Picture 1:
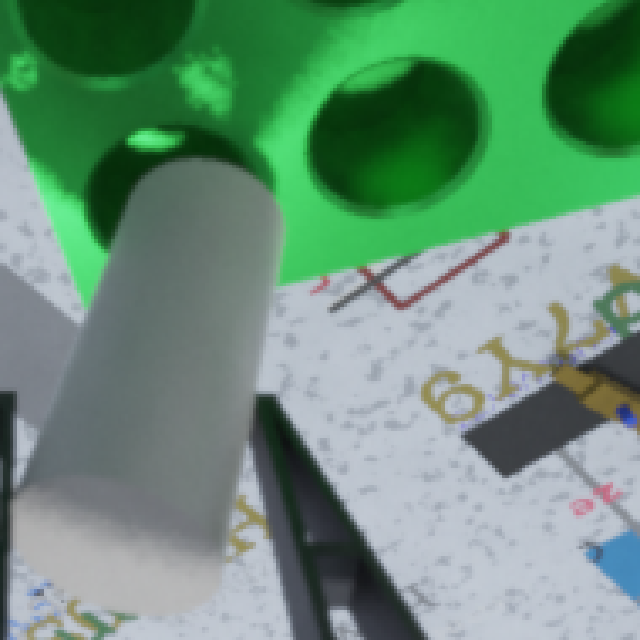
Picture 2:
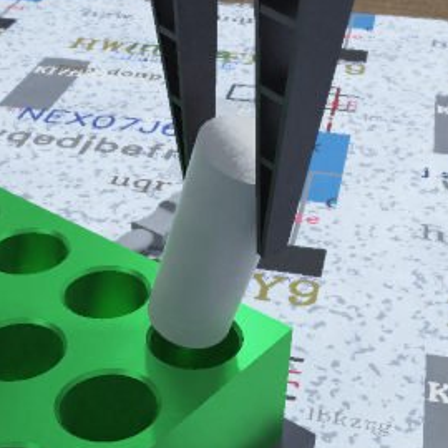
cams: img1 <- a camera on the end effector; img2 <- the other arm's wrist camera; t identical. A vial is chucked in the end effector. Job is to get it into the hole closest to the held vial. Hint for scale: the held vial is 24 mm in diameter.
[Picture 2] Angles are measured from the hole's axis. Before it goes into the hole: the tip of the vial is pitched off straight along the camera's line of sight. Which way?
Away from the lens
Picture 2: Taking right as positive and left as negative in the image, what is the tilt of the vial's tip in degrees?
-14°
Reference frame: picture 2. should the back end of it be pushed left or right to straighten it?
left
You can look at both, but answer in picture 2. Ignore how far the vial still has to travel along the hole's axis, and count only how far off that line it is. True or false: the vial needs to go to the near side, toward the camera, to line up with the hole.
True
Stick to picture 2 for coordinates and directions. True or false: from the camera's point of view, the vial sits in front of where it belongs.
False
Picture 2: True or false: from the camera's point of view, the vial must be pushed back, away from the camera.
False
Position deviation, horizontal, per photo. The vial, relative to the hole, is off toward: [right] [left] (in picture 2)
Left
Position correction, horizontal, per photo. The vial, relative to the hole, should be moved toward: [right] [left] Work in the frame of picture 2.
Right
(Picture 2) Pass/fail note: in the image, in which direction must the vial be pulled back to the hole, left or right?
Right
